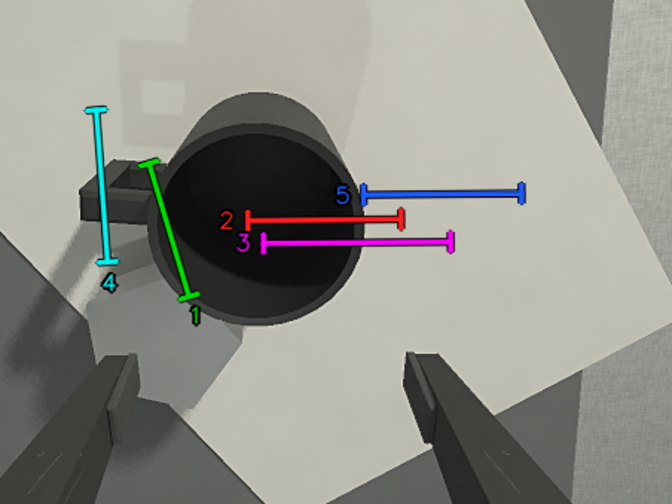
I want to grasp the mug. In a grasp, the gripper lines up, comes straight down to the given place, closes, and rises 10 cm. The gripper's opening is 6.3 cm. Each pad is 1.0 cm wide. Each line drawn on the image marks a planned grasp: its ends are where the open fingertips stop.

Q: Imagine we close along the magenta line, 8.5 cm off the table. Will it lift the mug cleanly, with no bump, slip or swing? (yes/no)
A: no
